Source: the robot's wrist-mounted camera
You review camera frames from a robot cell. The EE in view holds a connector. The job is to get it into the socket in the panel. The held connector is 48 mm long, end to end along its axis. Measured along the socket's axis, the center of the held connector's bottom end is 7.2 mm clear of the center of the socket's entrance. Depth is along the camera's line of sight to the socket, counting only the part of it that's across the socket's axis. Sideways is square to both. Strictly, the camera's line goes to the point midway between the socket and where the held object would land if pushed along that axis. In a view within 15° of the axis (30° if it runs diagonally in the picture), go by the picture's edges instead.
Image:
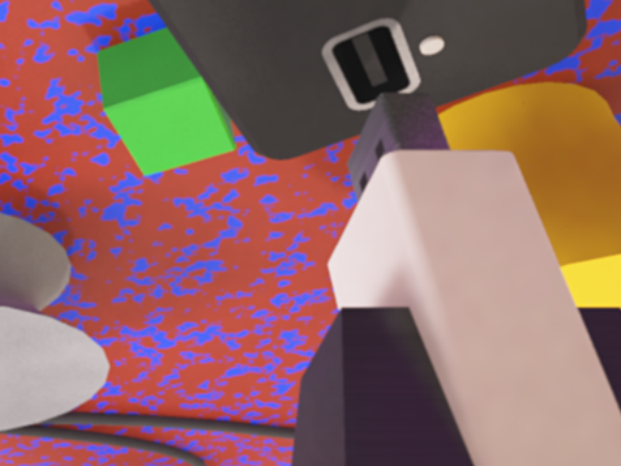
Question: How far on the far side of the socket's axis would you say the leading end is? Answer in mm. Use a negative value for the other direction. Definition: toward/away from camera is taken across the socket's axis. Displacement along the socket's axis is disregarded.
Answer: 0.5
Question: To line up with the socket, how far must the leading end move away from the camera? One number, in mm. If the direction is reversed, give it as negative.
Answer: -0.5
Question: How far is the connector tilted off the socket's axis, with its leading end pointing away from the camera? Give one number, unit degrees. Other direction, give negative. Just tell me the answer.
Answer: 5
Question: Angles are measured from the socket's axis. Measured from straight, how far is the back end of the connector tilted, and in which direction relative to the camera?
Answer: 5°, toward the camera
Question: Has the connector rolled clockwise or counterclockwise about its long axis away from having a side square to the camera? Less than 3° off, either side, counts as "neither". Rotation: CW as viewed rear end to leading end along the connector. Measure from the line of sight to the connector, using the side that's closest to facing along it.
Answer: clockwise
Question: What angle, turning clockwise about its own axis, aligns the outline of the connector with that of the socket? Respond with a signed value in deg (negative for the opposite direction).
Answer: -33
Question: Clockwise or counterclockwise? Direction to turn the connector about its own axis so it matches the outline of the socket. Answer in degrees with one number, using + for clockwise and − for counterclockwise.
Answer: -33
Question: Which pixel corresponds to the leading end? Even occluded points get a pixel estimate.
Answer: [386, 129]
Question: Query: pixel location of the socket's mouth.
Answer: [372, 66]
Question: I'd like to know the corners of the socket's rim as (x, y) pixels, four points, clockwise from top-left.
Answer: [328, 45], [387, 21], [412, 86], [358, 106]
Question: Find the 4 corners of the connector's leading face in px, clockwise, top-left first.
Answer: [378, 90], [433, 90], [393, 165], [344, 165]
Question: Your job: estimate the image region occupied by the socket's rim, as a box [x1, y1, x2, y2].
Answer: [328, 21, 412, 106]
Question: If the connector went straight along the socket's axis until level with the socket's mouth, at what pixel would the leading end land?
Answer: [368, 71]
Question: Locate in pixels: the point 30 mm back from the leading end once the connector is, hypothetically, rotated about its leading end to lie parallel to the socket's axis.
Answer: [484, 440]
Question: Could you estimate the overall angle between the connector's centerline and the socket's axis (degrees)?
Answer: 5°
